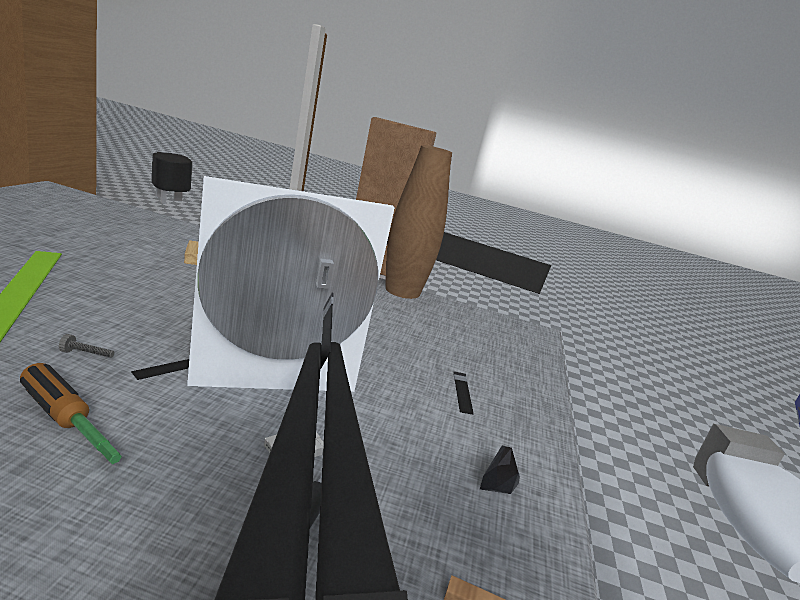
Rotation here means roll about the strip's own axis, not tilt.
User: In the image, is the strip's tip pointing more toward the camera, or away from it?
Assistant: Away

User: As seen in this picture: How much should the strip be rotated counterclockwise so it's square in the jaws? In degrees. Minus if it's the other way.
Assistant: 26
